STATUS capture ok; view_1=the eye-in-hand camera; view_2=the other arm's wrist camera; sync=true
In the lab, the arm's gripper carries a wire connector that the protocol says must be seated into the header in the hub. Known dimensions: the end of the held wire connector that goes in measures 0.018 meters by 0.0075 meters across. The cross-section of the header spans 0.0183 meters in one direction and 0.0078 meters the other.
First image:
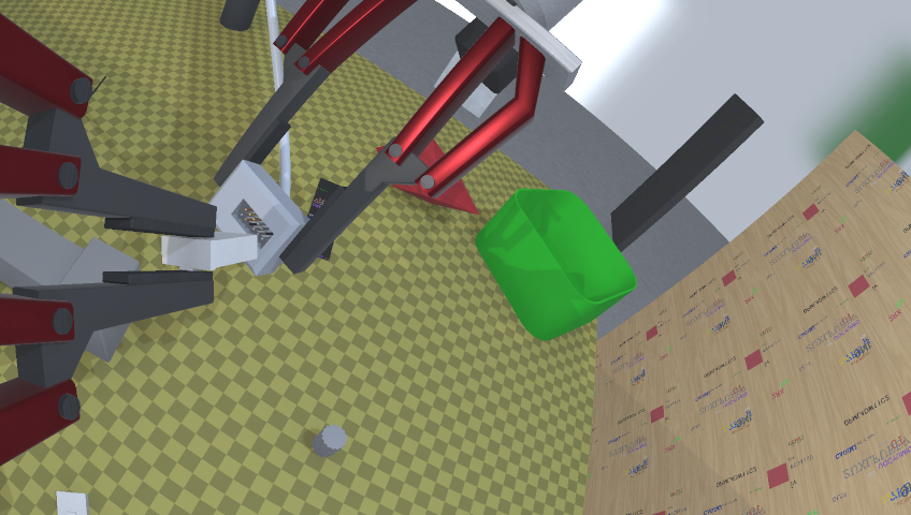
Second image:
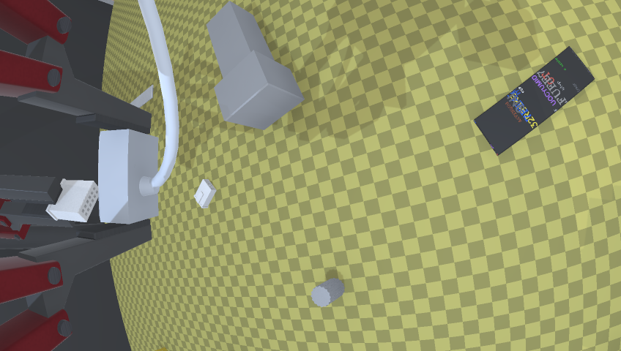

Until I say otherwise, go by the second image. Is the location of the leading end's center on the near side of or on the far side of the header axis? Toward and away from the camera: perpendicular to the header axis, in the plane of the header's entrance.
Far side
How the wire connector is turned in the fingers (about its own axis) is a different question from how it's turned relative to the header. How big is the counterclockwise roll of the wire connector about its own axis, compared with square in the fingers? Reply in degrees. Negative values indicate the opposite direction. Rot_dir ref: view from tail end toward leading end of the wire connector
-3
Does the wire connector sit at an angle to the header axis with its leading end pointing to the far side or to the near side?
Near side
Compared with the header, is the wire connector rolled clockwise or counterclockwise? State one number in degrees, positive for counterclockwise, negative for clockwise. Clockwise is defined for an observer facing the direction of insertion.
41
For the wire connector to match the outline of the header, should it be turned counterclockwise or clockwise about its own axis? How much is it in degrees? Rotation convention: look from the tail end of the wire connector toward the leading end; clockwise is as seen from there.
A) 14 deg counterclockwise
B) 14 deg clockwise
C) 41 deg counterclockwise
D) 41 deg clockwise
D
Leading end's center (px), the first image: [235, 244]
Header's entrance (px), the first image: [251, 223]
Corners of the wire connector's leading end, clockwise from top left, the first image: [214, 231], [258, 234], [257, 258], [214, 253]
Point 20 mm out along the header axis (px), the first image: [220, 222]
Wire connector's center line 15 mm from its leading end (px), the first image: [206, 249]
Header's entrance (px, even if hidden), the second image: [112, 185]
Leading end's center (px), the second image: [90, 201]
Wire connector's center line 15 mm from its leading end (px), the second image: [70, 200]
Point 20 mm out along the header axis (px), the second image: [79, 185]
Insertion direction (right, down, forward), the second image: [1.00, 0.00, 0.04]
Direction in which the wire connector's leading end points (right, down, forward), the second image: [1.00, 0.00, -0.06]
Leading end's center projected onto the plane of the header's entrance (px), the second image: [116, 202]
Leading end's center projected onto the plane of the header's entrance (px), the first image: [259, 243]
